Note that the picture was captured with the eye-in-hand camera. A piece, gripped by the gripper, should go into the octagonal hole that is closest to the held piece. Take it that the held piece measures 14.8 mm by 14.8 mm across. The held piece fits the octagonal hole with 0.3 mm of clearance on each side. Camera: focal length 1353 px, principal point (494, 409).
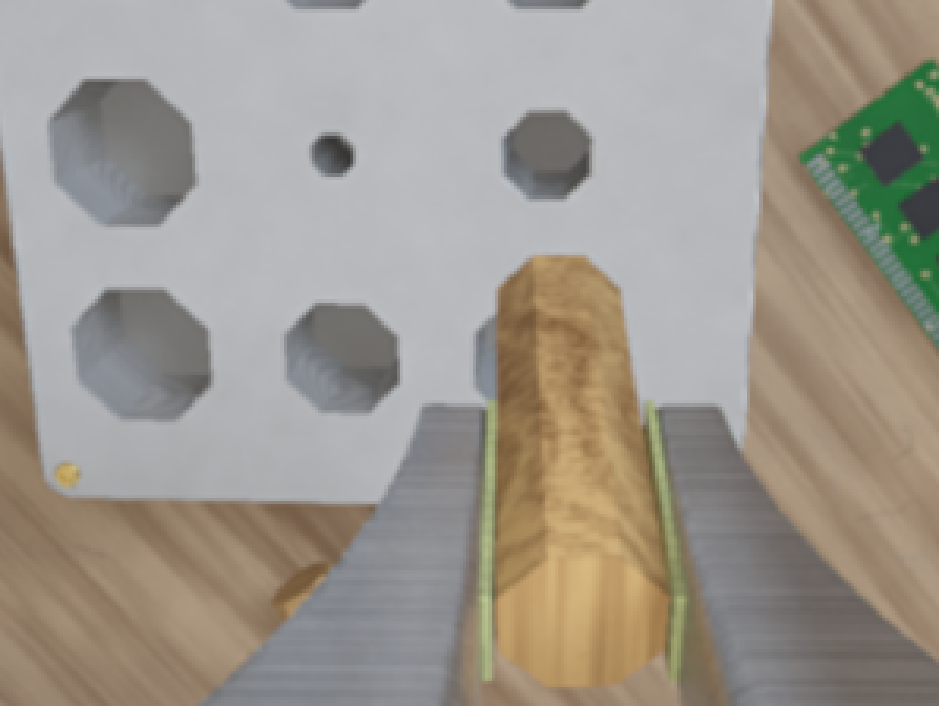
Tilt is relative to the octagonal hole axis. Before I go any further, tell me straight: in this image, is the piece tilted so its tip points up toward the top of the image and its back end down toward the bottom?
Yes

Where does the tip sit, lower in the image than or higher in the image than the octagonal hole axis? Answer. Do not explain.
Lower

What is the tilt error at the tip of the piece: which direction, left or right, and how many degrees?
Left, 4°

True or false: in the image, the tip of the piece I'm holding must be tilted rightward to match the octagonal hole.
True

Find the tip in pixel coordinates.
(557, 310)

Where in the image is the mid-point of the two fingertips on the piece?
(569, 437)

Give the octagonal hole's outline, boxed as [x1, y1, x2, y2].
[503, 111, 591, 200]

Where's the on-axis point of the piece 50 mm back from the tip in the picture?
(579, 583)

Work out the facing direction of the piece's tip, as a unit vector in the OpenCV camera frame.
[0.00, -0.55, 0.83]

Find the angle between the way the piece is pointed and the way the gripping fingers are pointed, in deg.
2°

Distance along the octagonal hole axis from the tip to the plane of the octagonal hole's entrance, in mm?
Can't tell exactly when looking along the axis: probably 70 to 95 mm. A look from the side would help.

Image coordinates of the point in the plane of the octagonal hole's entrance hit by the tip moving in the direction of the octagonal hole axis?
(566, 185)
